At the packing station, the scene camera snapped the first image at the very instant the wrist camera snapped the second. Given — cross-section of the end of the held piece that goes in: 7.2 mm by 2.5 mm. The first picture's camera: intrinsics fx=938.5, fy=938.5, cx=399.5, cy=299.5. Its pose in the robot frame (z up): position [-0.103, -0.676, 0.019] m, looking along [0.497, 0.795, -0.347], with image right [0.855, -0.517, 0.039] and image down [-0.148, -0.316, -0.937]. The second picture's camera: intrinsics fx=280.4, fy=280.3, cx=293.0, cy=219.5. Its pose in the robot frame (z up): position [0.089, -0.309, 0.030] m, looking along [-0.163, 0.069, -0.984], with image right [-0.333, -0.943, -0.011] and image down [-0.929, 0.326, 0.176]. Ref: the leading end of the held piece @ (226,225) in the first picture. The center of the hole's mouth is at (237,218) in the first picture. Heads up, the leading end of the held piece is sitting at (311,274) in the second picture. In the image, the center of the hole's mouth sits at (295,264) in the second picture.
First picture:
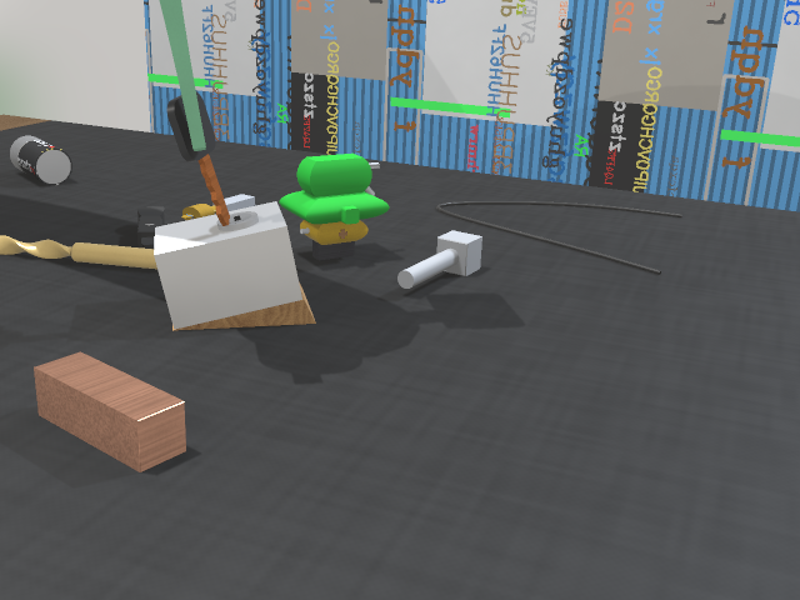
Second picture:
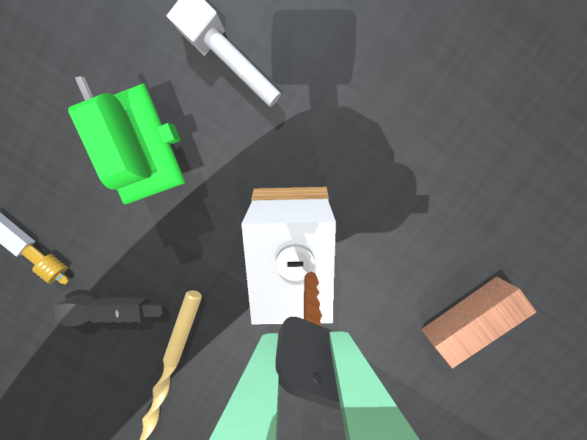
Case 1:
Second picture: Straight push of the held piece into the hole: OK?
Not yet. Tilt the held piece's back end 2° right and 5° towards the camera, pivoting on its tip. Turn it 28° counterclockwise, as seen from its back end. Shift the held piece 7.6 mm left and 5.7 mm towards the camera. Then guide it straight in.
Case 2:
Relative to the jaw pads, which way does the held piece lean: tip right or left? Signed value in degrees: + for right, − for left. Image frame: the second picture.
3
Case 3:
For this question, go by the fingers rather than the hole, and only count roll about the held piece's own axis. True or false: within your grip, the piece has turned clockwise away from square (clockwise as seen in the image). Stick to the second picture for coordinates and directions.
True
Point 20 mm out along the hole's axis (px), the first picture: (227,175)
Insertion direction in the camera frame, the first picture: [0.15, 0.91, 0.38]
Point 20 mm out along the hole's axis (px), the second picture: (295,289)
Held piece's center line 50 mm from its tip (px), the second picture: (315,373)
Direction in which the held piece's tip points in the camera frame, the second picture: [0.04, -0.45, 0.89]
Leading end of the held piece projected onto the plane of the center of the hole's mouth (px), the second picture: (311,273)
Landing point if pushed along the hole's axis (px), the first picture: (226,225)
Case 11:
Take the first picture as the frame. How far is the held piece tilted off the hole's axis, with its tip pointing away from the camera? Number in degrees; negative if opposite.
-2
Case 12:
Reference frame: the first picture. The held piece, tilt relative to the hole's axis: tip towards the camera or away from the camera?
Towards
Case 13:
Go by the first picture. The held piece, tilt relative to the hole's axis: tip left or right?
Right
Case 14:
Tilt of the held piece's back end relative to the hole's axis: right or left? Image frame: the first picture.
Left
